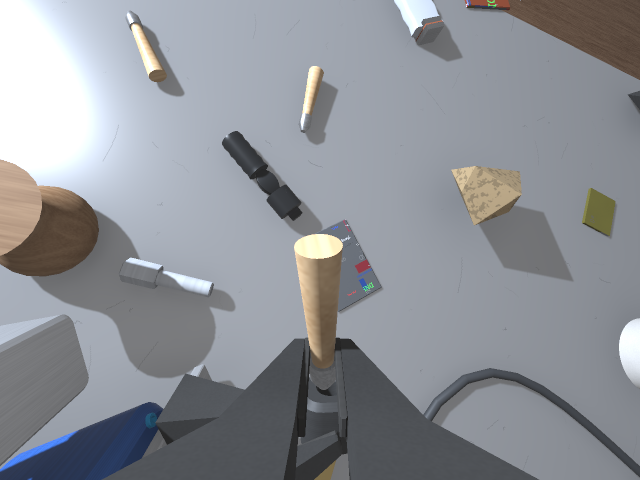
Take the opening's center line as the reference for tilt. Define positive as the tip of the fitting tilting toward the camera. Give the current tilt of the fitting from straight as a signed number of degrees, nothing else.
-22
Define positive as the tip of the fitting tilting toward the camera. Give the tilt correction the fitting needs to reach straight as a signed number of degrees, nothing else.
22
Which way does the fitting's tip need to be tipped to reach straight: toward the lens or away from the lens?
Toward the lens, by 22°.
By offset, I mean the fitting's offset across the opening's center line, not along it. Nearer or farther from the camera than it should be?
nearer
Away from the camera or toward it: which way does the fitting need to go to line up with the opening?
away
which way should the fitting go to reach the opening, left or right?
right
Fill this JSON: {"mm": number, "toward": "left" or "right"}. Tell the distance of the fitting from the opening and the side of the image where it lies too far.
{"mm": 1.9, "toward": "left"}
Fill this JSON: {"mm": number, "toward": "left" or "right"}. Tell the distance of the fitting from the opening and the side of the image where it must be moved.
{"mm": 1.9, "toward": "right"}
